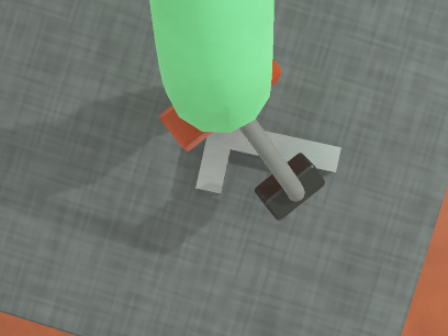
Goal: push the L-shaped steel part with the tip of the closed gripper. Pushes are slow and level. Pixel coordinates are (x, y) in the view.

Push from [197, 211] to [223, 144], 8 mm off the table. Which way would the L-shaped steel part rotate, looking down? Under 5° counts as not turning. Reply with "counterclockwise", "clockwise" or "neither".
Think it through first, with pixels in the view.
In the view, it goes mostly up.
The center of mass is at [257, 152].
The push's line passes left of the center of mass.
Pushing up, left of the center of mass, turns it clockwise.
Answer: clockwise
